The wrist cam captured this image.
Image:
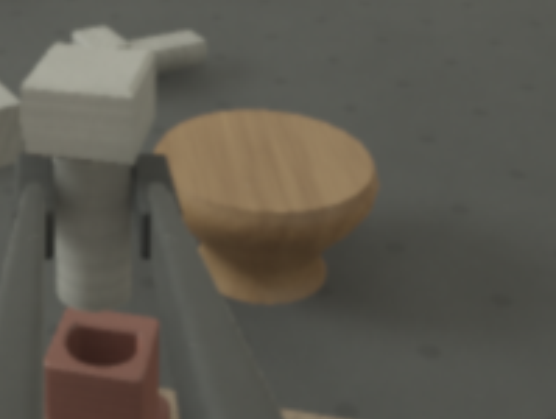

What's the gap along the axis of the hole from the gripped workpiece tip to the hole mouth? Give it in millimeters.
10.1 mm
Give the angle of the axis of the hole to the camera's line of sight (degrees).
53.2°
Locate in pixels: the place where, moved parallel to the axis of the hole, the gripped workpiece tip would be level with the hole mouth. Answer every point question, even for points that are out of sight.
[95, 339]
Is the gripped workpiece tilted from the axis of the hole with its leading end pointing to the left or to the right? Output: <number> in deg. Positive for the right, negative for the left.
0.1
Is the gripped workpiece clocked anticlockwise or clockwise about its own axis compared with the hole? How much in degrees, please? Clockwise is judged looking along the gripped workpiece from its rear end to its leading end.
Clockwise, 0.4°
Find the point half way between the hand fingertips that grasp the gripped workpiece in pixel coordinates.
[91, 175]
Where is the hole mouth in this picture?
[102, 340]
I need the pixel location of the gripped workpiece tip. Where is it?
[94, 290]
